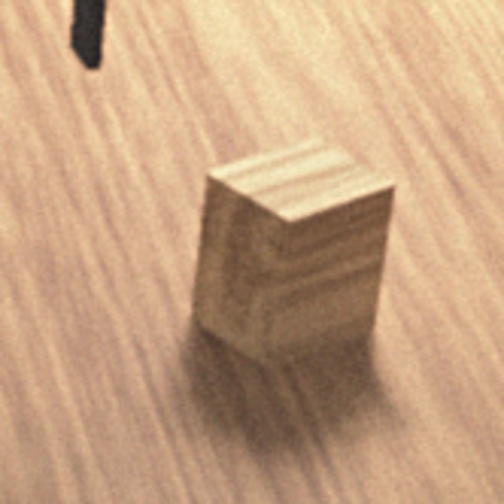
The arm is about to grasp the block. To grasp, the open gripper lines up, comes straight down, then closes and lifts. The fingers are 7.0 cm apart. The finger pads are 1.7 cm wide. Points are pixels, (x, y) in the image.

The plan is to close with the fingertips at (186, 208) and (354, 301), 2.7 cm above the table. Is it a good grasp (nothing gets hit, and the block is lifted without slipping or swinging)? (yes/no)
yes
